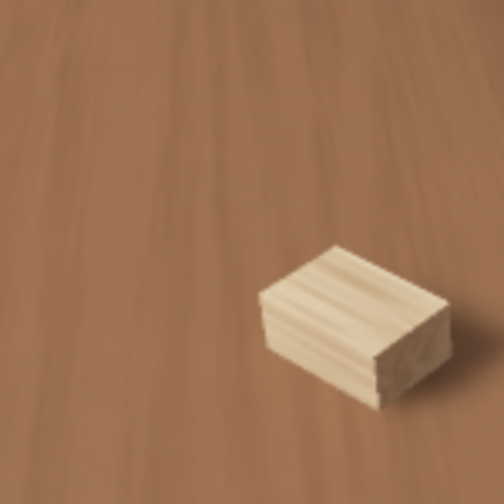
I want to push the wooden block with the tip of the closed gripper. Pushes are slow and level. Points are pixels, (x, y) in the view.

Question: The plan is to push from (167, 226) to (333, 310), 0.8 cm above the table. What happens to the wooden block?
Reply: It slides along with almost no turn.
